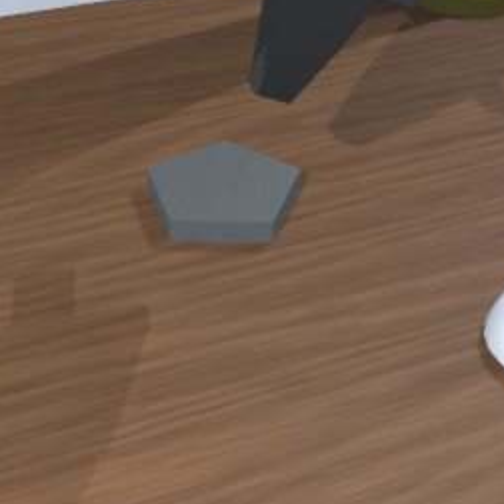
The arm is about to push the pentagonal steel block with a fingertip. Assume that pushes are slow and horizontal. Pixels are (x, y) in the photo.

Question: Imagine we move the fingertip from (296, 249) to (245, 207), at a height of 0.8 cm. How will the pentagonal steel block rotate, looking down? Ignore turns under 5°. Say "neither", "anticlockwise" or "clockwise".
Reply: neither
